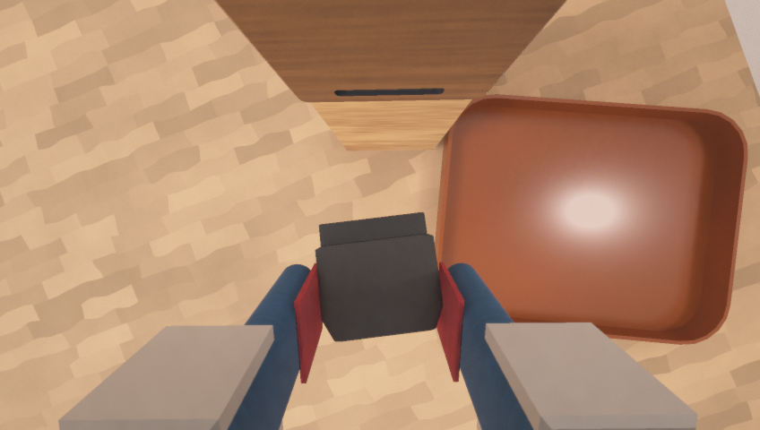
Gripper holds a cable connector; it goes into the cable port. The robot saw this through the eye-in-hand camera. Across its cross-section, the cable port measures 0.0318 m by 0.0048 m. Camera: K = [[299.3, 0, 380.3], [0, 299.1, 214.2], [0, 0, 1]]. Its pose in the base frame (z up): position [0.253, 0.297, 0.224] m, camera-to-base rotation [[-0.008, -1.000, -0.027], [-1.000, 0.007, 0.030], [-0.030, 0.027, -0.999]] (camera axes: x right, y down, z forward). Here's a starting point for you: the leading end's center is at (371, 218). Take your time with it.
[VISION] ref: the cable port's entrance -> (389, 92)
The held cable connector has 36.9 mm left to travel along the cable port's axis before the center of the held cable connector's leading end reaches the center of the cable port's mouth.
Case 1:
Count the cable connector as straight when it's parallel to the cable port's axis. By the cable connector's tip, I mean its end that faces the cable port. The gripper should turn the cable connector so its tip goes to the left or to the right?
So the tip goes to the right.
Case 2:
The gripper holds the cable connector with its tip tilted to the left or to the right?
The tip is tilted to the left.
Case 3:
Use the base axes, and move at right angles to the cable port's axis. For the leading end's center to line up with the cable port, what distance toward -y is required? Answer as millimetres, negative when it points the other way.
5.4
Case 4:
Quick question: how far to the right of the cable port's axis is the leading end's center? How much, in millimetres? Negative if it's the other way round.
-5.4
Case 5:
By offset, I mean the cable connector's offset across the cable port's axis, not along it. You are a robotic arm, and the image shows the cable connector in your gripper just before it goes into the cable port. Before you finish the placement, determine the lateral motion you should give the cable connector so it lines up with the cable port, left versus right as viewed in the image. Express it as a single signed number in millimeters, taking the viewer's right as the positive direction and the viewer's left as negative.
+5.4 mm
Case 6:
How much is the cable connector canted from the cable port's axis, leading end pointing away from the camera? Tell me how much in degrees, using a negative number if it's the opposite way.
10
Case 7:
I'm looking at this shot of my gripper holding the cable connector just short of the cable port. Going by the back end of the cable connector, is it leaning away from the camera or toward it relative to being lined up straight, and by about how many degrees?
Toward the camera, 10°
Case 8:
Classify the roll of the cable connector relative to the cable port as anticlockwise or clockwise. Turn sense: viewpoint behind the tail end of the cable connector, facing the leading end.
clockwise
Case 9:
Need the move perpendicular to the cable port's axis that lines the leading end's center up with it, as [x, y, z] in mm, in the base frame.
[0.0, -5.4, 0.2]
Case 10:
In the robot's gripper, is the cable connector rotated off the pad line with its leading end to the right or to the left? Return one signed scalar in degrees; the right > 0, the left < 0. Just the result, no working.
-7
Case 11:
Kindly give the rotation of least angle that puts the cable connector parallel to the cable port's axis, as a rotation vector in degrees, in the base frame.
[0, -9, -7]
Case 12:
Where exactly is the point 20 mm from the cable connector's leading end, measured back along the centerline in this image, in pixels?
(379, 287)
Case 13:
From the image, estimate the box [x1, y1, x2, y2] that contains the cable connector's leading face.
[317, 211, 424, 225]
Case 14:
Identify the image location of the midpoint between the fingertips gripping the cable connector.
(379, 295)
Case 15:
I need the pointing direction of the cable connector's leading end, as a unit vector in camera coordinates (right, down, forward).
[-0.12, -0.98, 0.14]
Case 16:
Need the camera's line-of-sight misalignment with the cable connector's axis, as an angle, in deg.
83
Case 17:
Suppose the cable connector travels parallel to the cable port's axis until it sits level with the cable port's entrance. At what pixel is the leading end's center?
(370, 92)
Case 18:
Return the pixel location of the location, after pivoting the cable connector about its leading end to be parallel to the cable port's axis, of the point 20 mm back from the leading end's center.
(372, 286)
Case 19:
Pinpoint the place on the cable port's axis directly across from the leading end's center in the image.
(389, 218)
